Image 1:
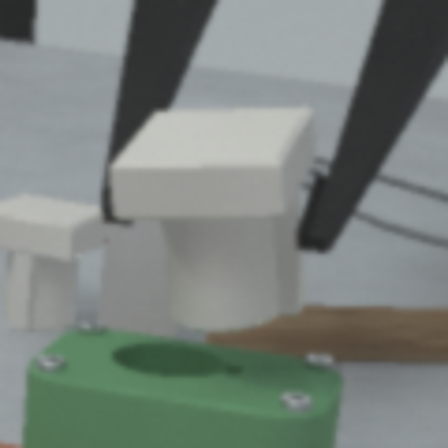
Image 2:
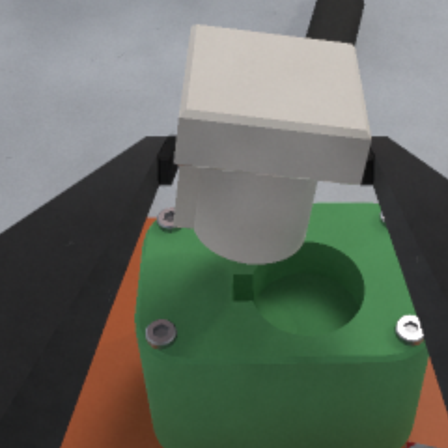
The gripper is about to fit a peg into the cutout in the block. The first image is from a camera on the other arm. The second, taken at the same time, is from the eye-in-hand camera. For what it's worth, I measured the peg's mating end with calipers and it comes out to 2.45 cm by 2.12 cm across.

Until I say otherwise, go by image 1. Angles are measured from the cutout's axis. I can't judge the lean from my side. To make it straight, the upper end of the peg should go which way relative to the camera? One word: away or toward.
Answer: away
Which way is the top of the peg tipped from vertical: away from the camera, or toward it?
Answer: toward
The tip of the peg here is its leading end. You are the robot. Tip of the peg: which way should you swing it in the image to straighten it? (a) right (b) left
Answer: b
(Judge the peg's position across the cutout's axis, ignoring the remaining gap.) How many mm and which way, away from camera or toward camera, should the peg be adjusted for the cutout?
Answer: 6 mm away from the camera.
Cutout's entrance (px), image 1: (168, 360)
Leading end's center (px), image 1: (227, 309)
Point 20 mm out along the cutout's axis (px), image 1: (178, 256)
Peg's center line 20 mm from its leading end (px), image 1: (219, 205)
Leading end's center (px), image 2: (249, 227)
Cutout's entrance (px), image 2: (307, 286)
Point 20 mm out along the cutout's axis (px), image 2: (310, 218)
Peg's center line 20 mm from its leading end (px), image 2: (264, 138)
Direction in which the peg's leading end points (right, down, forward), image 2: [-0.15, 0.82, 0.55]
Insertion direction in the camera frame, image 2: [0.00, 0.72, 0.69]
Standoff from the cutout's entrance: 13 mm
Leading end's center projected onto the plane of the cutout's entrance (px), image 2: (250, 268)
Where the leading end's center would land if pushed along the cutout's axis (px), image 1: (220, 375)
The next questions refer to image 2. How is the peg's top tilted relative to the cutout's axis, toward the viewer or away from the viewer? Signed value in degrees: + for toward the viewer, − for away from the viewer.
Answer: -10
